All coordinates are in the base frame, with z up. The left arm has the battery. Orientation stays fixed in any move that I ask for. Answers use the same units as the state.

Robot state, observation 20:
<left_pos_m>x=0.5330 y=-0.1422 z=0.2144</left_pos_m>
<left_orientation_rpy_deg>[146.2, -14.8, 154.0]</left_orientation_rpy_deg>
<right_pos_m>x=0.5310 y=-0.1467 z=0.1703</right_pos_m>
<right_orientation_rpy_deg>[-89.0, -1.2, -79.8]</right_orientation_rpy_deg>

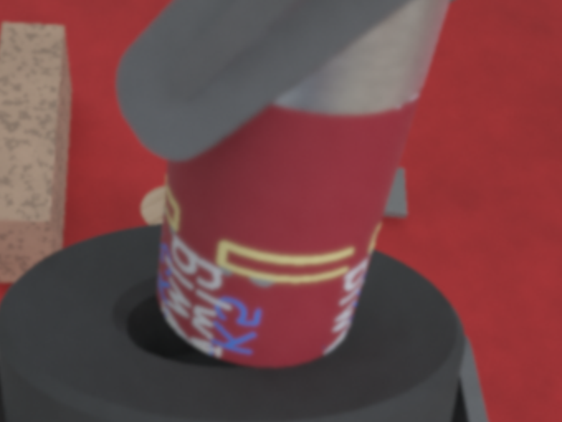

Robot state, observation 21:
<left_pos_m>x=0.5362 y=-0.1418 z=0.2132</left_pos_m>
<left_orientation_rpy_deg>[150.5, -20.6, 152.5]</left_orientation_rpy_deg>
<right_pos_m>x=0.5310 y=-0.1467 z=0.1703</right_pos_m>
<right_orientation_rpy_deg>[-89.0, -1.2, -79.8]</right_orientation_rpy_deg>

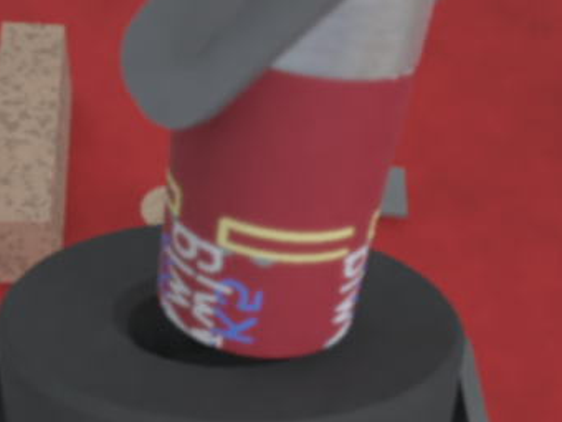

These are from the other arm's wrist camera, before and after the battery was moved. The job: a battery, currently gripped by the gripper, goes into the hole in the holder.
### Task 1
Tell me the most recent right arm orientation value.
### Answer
[-89.0, -1.2, -79.8]
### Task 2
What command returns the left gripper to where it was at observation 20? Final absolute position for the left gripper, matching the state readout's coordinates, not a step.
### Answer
x=0.5330 y=-0.1422 z=0.2144
